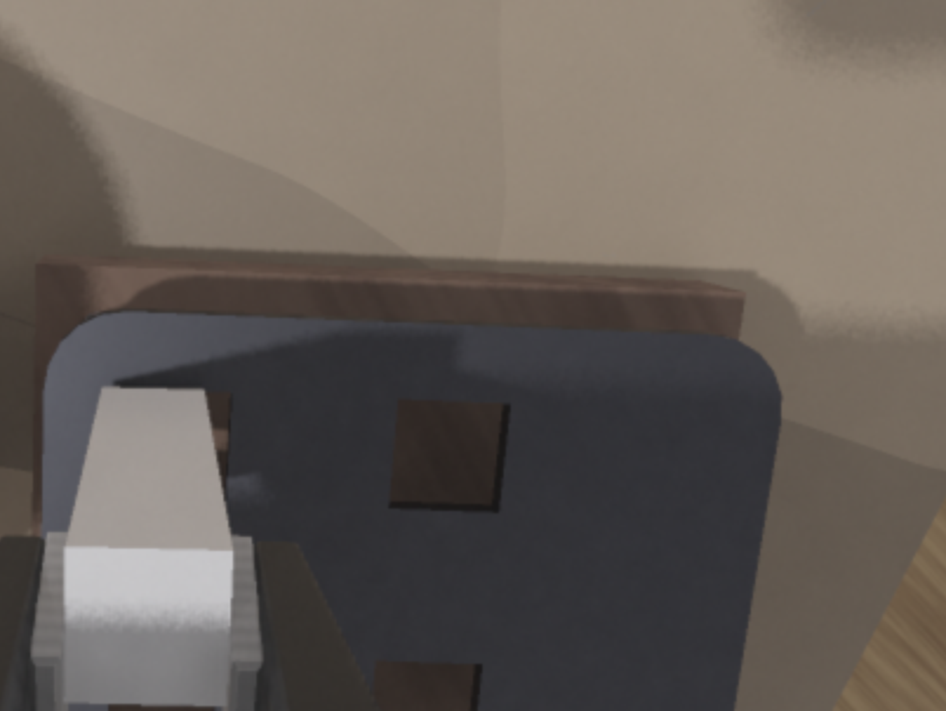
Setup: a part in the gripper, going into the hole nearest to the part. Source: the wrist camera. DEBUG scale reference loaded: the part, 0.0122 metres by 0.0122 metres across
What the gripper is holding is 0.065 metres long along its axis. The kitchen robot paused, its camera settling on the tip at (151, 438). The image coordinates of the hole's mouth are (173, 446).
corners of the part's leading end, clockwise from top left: (102, 387), (204, 389), (200, 488), (100, 486)
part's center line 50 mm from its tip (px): (148, 564)
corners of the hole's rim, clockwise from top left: (118, 388), (232, 392), (226, 502), (114, 498)
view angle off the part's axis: 12.3°

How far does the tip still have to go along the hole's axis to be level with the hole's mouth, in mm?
Hard to tell from nearly end-on: roughly 0 to 7 mm. A look from the side would settle it.
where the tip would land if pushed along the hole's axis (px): (152, 433)
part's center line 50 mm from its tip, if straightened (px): (148, 564)

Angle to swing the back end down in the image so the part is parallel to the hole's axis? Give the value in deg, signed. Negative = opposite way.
0.0

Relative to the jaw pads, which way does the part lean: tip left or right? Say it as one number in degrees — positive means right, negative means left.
0.0

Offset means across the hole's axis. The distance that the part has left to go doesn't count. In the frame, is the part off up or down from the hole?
up

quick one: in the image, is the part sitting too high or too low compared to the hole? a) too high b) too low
a
